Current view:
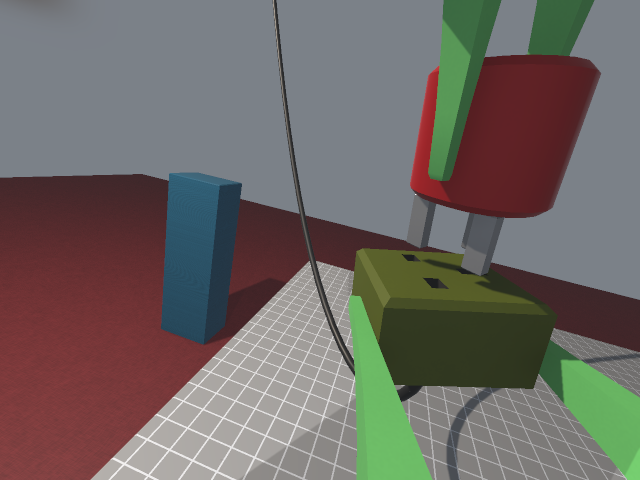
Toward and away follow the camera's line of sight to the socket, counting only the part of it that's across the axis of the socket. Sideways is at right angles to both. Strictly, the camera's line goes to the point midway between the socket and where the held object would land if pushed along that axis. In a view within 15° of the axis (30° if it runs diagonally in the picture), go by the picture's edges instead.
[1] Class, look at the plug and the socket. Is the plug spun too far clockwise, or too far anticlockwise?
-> anticlockwise

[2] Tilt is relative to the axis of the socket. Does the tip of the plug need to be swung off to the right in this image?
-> Yes.

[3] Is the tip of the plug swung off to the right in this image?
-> No.

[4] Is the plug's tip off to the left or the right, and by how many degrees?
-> The left, 2°

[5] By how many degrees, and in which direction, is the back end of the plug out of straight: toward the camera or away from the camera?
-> 6°, toward the camera

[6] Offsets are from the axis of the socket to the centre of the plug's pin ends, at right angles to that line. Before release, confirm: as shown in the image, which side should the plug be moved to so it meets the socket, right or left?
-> Left

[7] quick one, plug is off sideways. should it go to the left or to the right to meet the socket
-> to the left

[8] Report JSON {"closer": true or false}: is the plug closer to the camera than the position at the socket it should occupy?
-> {"closer": false}

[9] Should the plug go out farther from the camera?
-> No
